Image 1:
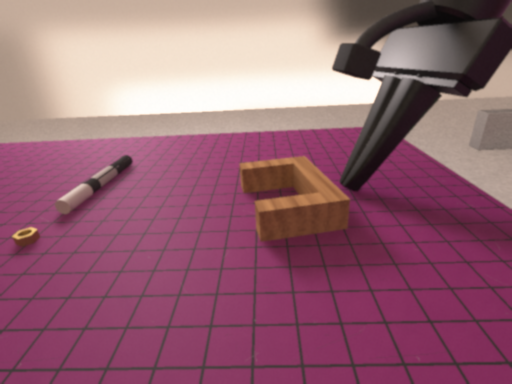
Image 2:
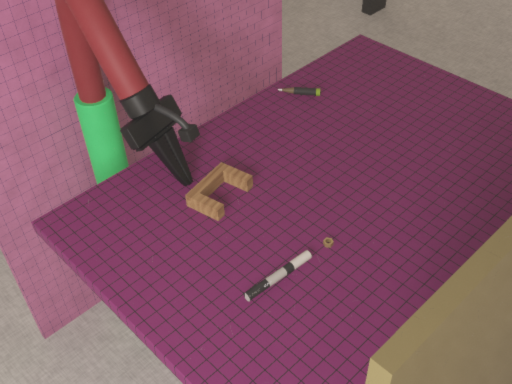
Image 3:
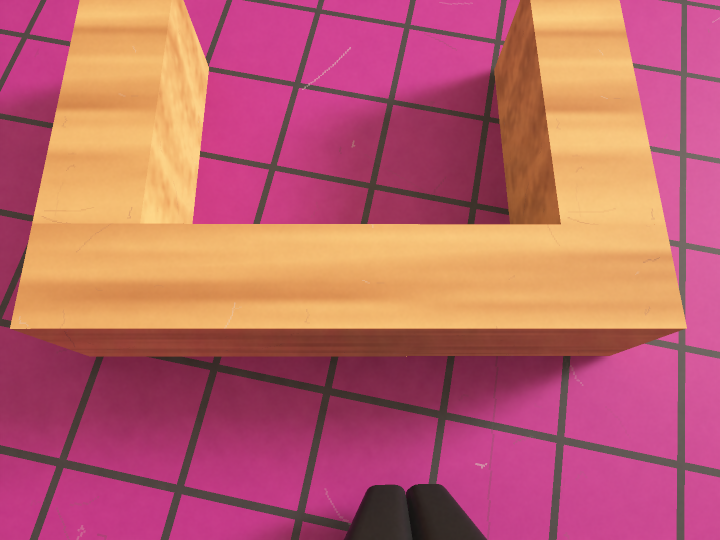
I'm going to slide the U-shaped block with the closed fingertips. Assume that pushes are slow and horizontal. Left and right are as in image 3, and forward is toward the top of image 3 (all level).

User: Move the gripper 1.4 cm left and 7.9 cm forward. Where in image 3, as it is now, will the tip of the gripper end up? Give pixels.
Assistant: (336, 158)

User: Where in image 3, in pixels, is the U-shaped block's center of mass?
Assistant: (351, 209)

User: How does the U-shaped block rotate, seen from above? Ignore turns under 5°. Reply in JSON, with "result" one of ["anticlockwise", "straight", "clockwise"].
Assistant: {"result": "straight"}

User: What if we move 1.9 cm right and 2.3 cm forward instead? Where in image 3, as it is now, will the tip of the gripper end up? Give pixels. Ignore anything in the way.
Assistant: (495, 398)

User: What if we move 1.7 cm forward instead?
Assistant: (402, 430)
